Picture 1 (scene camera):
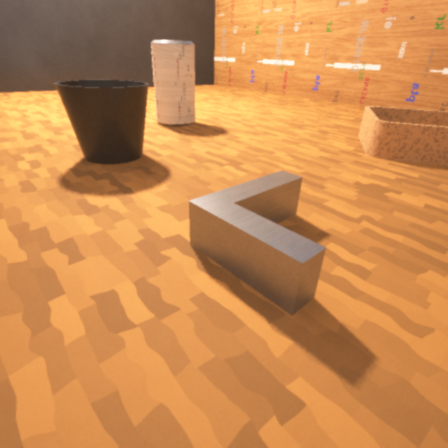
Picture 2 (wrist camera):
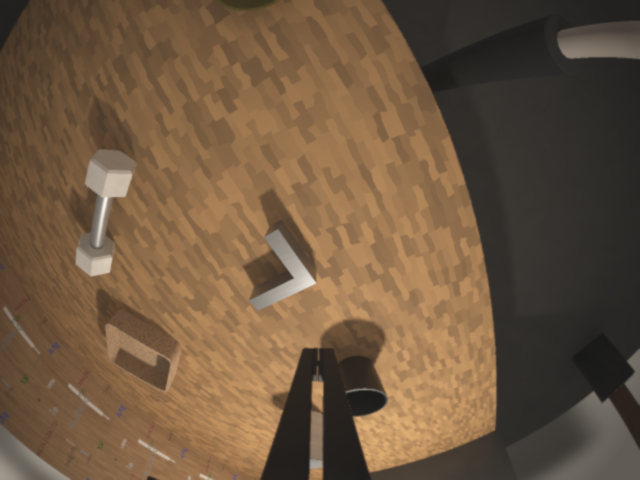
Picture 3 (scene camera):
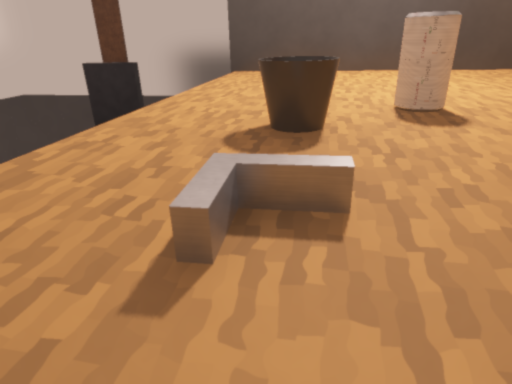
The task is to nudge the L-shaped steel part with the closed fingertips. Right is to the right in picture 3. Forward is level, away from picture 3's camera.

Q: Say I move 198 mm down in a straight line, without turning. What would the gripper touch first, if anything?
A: Nothing
